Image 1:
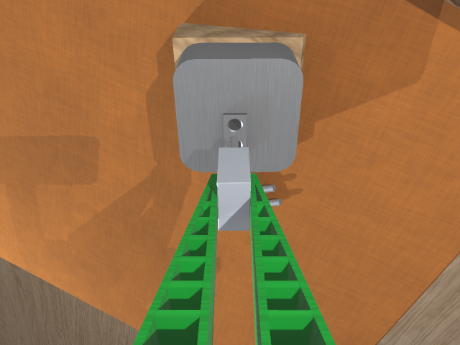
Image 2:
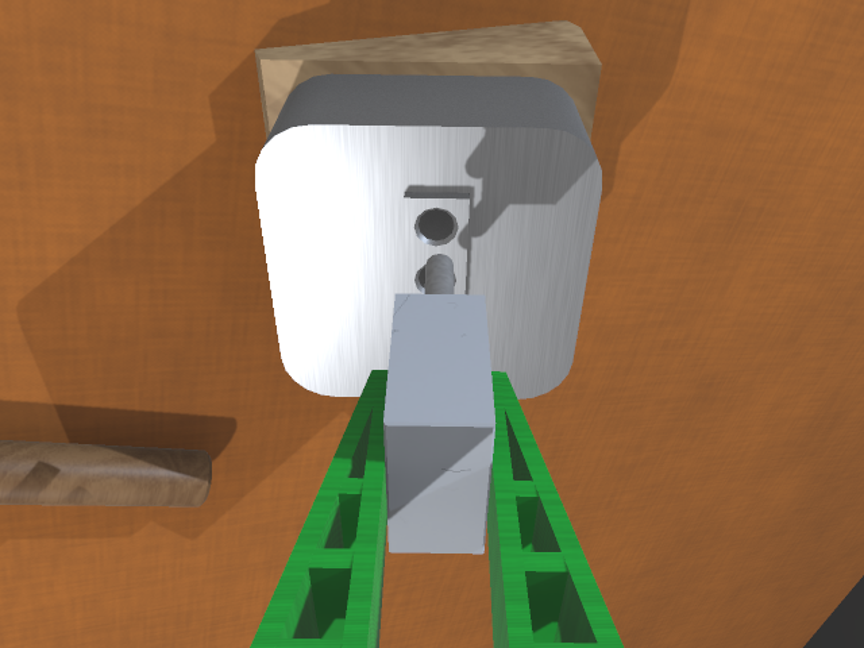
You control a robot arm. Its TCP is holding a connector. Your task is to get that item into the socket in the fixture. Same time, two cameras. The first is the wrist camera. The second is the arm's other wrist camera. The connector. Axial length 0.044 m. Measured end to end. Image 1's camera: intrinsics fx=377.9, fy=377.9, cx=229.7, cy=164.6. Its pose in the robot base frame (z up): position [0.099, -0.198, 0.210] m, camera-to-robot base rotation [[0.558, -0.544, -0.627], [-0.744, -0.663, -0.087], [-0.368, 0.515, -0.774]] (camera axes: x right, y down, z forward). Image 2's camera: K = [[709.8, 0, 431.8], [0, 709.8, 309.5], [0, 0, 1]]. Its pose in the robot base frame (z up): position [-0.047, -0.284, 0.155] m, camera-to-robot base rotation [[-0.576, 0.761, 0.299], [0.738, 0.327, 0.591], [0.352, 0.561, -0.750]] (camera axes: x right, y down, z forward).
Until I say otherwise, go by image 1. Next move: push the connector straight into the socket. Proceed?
Yes. It's lined up and straight, so push it straight in.
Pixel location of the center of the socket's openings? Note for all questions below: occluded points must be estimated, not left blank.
(234, 135)
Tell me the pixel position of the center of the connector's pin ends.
(233, 150)
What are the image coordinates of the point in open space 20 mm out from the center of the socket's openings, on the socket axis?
(235, 155)
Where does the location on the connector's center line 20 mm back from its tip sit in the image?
(233, 173)
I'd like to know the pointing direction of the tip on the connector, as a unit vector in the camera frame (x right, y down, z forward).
[0.01, -0.55, 0.83]
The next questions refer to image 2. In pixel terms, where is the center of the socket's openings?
(435, 254)
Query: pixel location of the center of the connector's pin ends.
(439, 294)
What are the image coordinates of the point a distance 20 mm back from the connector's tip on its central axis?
(438, 369)
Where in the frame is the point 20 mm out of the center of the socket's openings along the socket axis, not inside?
(435, 317)
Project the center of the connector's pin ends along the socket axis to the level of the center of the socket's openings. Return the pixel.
(439, 251)
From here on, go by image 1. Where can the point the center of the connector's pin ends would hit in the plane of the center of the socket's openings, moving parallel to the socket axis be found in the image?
(233, 136)
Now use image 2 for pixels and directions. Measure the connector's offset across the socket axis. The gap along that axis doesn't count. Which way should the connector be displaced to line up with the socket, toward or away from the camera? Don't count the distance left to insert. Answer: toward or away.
away
